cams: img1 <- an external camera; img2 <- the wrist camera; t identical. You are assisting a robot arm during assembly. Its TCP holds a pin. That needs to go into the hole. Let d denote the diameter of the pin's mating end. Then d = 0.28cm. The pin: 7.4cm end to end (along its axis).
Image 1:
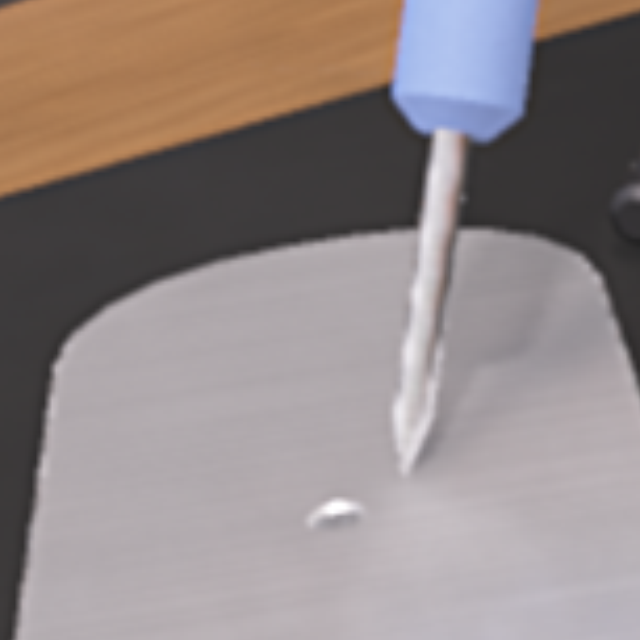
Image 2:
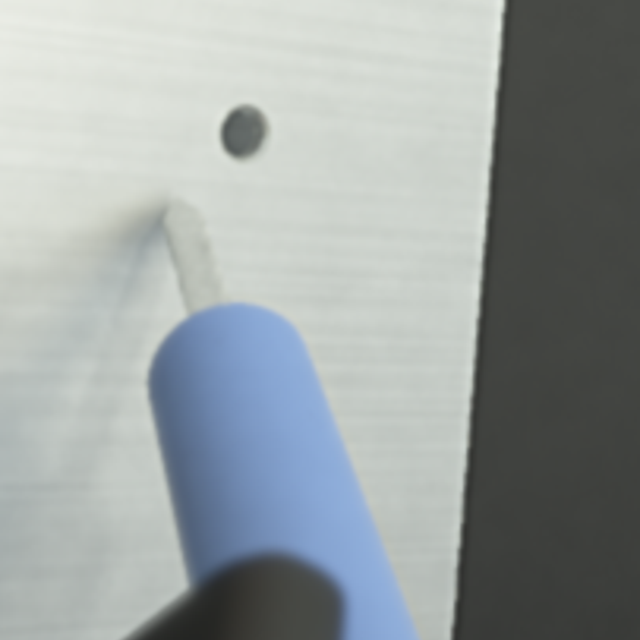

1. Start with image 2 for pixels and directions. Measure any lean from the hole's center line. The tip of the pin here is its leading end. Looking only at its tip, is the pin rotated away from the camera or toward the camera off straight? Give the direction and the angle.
Away from the camera, 19°

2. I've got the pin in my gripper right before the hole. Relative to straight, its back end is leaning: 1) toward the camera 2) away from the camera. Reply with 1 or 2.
1

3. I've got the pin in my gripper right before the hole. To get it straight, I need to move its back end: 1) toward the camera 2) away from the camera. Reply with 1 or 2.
2

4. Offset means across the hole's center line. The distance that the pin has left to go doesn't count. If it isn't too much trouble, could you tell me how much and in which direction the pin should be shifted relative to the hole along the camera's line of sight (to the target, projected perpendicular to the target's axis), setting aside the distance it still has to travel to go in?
5 mm away from the camera

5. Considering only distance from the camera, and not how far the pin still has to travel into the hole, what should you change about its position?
Move it farther from the camera

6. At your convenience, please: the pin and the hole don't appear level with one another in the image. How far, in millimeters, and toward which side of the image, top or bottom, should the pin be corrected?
Toward the top, 5 mm

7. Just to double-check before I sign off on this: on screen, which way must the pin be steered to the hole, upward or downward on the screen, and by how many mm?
Upward, 5 mm

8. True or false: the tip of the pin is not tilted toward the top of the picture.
False
